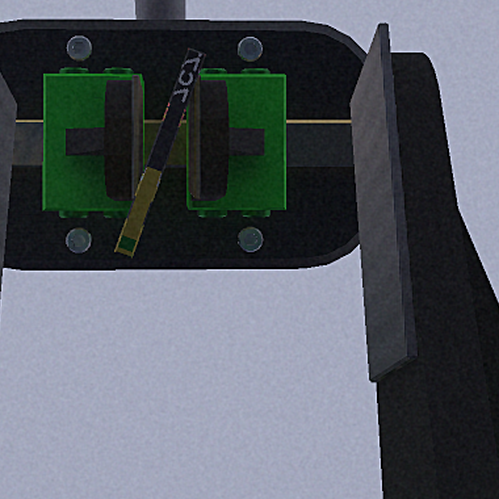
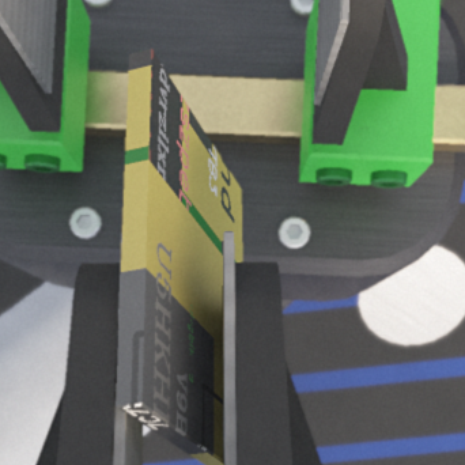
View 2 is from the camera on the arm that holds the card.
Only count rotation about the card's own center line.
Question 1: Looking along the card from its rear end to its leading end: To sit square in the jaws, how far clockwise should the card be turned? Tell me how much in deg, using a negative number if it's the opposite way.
20
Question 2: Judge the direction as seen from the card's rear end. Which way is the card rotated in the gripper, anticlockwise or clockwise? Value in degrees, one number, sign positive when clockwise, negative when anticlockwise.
-20
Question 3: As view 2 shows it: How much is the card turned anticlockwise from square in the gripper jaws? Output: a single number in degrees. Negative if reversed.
20
